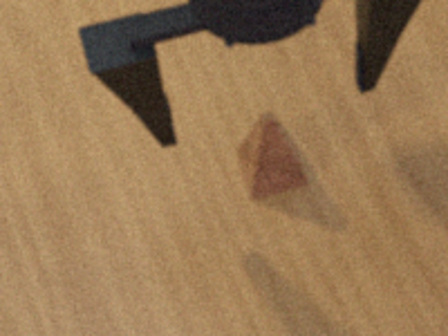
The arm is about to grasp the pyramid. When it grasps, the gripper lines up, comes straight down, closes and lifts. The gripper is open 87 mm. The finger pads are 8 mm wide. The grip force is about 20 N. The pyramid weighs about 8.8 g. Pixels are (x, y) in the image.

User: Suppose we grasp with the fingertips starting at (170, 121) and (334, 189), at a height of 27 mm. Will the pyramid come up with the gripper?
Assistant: No.
